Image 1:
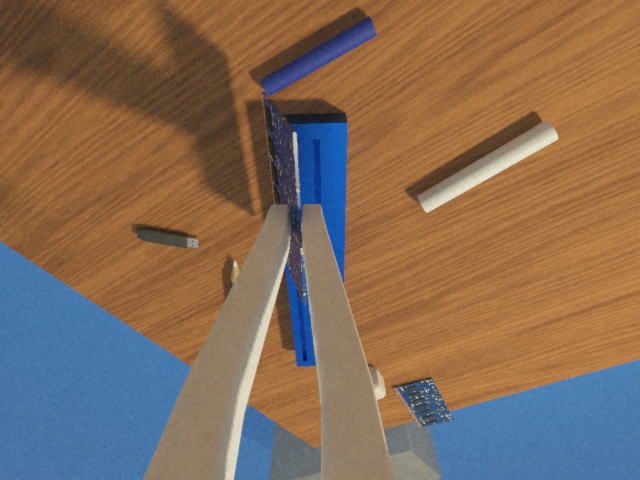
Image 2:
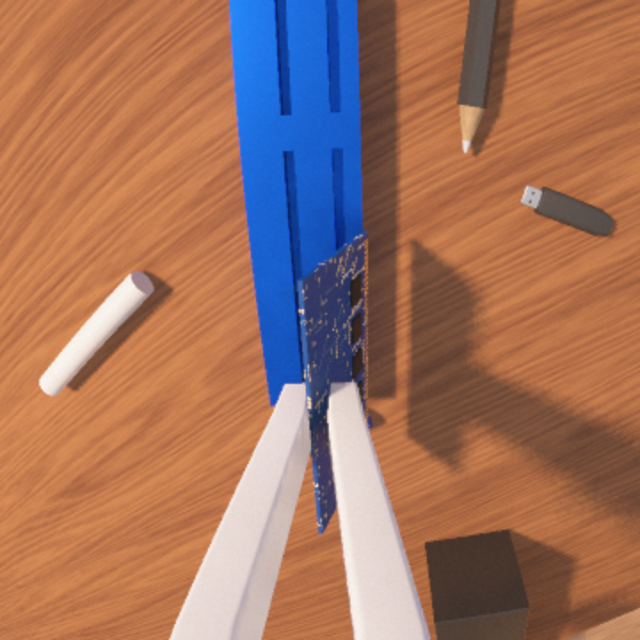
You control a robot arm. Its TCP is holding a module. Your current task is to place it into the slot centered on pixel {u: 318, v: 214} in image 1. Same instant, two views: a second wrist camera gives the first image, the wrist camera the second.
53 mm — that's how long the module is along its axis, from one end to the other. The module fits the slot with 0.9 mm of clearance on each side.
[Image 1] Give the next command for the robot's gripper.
Swing the module's rear end 19° to the left, pivoting on its leading end. Move the module 28.8 mm to the right and 23.9 mm away from the viewer. Then push it straight in.
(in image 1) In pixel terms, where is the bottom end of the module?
(272, 180)
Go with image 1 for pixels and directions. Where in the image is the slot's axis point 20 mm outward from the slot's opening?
(318, 233)
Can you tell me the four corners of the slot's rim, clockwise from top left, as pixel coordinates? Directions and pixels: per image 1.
(313, 140), (319, 140), (322, 270), (318, 270)
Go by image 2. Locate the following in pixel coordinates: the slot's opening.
(297, 280)
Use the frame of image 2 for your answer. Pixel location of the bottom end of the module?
(366, 351)
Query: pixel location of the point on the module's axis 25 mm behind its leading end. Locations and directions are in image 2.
(343, 383)
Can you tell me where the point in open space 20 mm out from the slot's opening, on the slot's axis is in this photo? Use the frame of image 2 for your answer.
(292, 301)
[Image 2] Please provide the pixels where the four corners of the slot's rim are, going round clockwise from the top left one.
(283, 154), (293, 153), (311, 387), (303, 387)
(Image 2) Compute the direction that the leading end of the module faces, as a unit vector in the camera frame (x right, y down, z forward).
[0.33, -0.56, 0.76]
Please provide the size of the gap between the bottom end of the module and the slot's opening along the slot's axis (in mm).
6.1
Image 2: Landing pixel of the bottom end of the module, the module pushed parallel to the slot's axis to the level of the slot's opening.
(366, 343)
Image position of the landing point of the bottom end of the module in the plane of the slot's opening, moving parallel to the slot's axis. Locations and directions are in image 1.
(273, 174)
